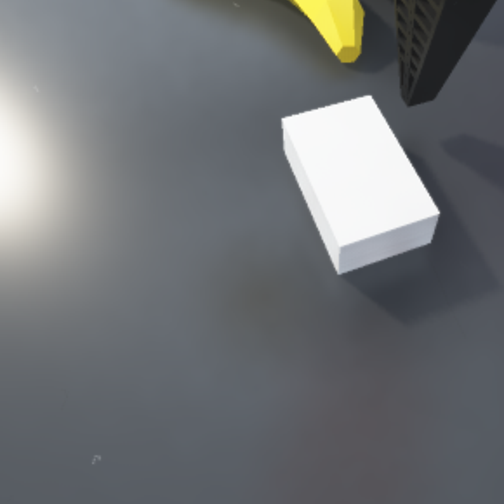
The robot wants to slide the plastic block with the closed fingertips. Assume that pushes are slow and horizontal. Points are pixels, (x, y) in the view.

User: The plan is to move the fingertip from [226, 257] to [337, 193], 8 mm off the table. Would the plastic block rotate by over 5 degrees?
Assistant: No.
